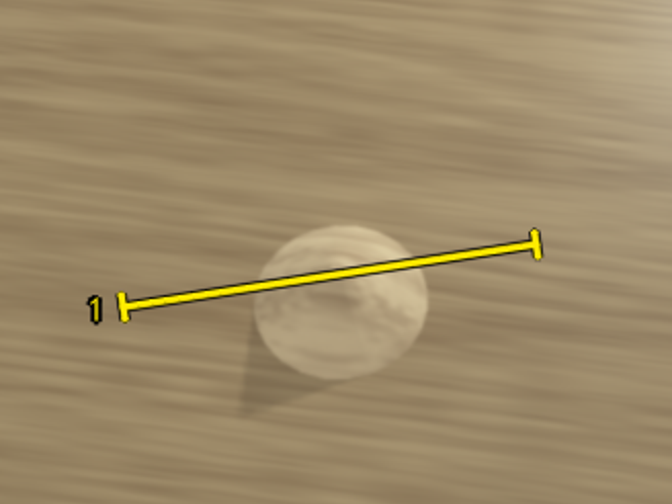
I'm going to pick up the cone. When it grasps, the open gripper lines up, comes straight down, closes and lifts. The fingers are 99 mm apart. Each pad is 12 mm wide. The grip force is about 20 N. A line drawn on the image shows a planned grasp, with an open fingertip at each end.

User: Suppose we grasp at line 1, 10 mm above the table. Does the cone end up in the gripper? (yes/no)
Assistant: no
